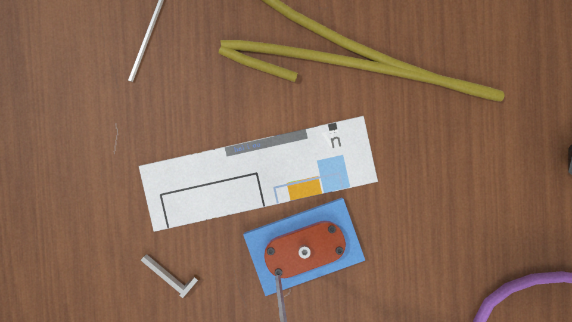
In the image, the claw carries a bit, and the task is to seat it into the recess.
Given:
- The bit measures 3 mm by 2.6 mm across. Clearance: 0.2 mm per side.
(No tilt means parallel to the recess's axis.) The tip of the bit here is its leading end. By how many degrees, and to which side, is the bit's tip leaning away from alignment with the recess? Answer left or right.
4 degrees, left

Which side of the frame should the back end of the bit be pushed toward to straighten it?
Left

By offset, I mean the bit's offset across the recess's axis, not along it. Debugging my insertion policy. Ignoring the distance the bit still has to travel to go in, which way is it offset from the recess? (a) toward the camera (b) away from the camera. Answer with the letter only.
b

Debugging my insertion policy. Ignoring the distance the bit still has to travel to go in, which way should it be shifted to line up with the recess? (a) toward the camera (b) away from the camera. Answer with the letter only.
a

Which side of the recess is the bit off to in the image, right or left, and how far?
Left, 15.4 mm

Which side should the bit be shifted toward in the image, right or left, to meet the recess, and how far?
Right, 15.4 mm

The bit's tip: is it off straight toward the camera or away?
Toward, by 6°.

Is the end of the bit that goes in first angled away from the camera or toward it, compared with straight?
toward
